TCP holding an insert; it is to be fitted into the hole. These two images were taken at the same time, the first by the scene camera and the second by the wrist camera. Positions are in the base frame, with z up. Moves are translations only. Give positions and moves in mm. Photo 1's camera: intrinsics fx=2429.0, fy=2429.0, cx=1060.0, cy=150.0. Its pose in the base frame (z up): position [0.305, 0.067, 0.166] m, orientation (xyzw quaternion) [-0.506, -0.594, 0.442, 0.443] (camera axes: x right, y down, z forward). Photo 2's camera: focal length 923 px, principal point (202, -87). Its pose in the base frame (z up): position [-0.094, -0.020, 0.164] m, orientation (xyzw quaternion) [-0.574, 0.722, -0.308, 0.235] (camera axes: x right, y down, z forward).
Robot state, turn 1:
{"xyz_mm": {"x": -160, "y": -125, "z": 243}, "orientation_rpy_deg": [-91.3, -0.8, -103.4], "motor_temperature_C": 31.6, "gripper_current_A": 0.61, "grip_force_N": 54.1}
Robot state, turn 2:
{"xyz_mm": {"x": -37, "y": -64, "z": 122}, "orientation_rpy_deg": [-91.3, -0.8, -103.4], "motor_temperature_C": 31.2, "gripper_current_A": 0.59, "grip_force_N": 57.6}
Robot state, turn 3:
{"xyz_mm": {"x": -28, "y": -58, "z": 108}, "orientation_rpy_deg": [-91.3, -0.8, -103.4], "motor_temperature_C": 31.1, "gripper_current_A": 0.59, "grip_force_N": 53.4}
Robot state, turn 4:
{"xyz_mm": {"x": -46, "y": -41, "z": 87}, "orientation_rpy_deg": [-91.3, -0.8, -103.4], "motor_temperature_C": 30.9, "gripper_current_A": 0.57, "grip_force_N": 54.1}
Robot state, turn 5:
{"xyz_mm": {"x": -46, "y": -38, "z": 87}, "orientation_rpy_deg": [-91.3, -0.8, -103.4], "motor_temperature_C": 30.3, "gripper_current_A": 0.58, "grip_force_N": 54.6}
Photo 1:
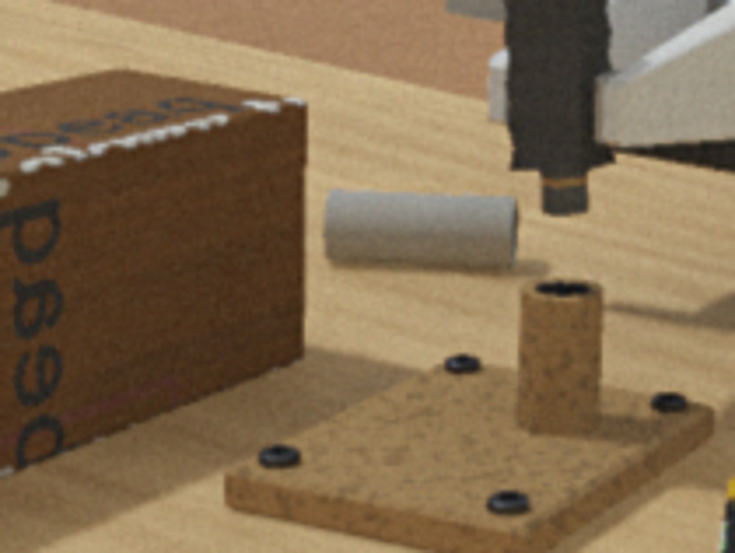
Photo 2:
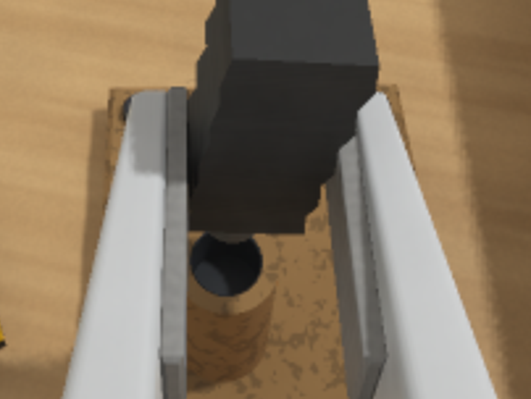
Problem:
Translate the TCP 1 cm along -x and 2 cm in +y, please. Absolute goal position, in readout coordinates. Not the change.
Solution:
{"x": -56, "y": -18, "z": 87}

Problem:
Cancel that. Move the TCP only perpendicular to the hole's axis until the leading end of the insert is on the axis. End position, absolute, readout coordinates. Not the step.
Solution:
{"x": -46, "y": -38, "z": 87}

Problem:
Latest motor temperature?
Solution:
30.3 C
